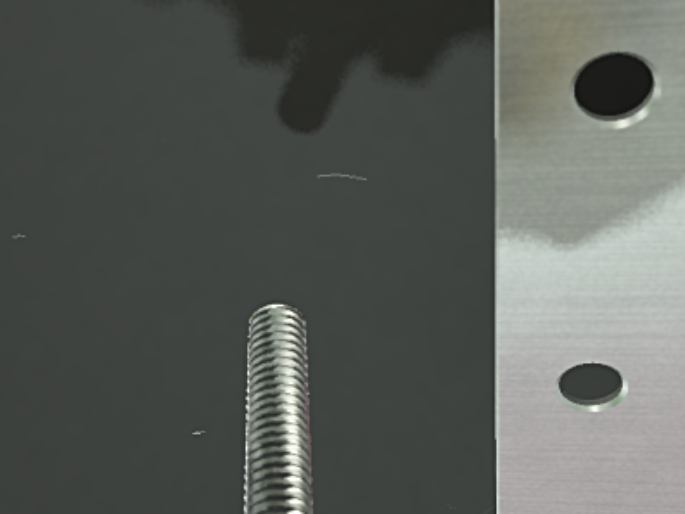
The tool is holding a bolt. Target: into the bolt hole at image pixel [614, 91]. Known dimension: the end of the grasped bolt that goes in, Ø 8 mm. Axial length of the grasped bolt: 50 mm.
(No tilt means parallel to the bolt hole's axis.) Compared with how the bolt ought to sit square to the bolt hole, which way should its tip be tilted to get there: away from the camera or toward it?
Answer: Away from the camera

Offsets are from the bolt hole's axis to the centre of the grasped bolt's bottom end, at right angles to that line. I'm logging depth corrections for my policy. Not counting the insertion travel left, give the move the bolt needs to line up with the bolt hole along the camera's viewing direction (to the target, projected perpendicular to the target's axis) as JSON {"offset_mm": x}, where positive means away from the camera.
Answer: {"offset_mm": -36}

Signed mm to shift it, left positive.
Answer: -41 mm

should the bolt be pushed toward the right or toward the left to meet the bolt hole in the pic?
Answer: toward the right

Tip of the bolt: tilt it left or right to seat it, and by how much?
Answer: Right by 8.6°
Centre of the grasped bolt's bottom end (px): [277, 321]
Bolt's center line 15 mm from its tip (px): [277, 408]
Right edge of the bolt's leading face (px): [305, 320]
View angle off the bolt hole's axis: 31.6°
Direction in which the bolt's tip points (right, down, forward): [-0.03, -0.63, 0.78]
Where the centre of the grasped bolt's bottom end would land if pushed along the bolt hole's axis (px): [280, 306]
